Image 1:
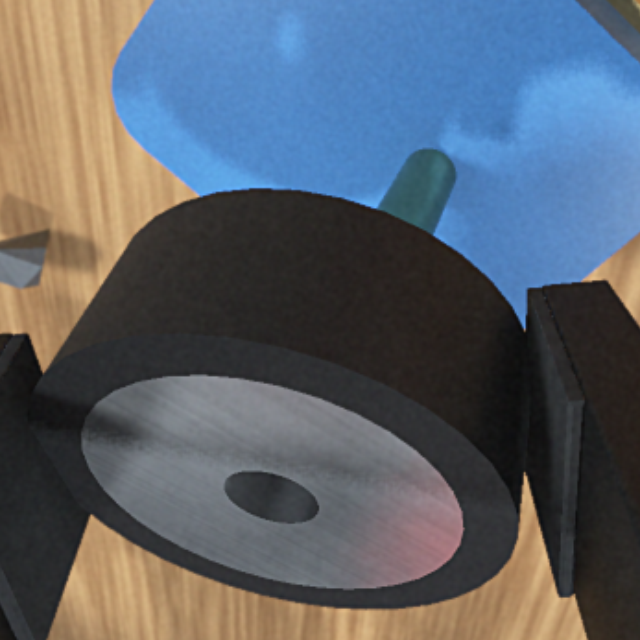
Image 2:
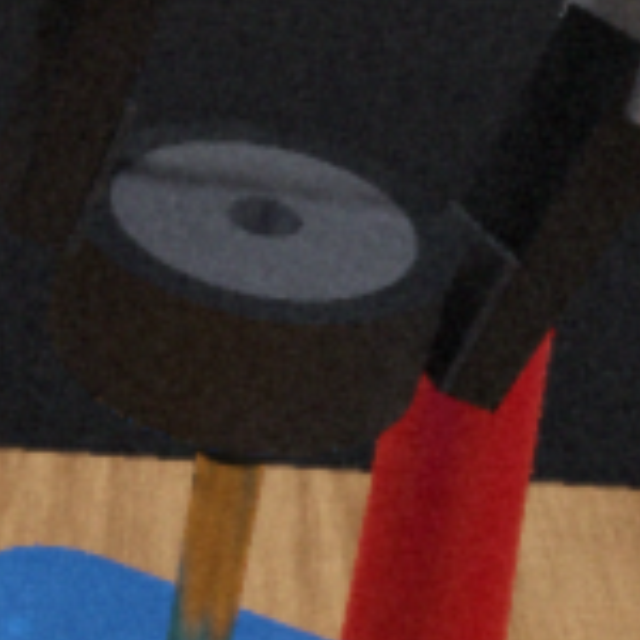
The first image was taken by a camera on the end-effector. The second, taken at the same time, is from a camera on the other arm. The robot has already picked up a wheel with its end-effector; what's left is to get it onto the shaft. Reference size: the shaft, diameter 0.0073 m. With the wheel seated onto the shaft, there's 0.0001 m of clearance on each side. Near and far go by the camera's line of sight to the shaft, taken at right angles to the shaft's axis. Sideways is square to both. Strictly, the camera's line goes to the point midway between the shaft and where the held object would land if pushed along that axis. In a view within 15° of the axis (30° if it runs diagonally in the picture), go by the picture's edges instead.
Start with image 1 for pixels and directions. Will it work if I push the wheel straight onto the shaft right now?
Not yet. Tilt the wheel's rear end 8° left and 15° towards the camera, pivoting on its leading end. Shift the wheel 1.3 mm right and 2.6 mm towards the camera. Then push it straight on.
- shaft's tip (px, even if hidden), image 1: (378,273)
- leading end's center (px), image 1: (323,347)
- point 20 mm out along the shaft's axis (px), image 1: (319,388)
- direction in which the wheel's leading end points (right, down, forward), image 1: [0.17, -0.67, 0.72]
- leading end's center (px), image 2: (230,350)
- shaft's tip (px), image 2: (231,455)
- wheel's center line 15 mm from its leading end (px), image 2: (263,218)
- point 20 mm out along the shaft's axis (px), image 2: (264,266)
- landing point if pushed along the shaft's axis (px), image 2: (212,459)
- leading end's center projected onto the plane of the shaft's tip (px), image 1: (357,286)
